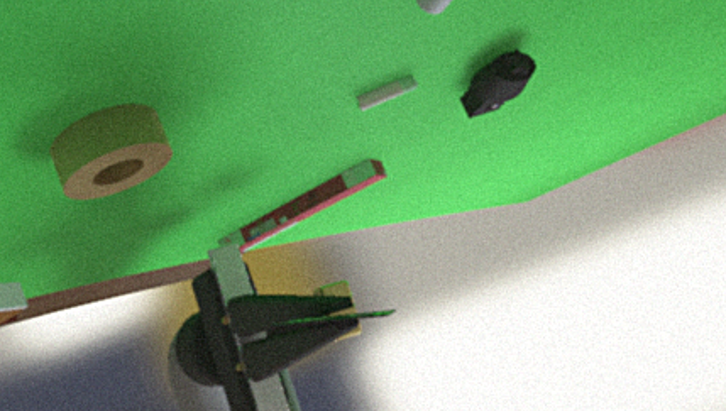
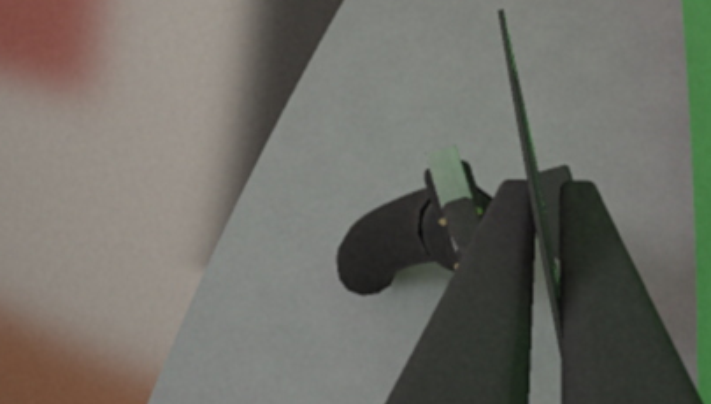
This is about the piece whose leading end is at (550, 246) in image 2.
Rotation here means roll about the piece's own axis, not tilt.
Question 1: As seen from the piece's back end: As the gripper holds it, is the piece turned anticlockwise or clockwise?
Anticlockwise

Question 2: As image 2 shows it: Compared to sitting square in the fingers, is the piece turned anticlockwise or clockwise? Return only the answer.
Anticlockwise
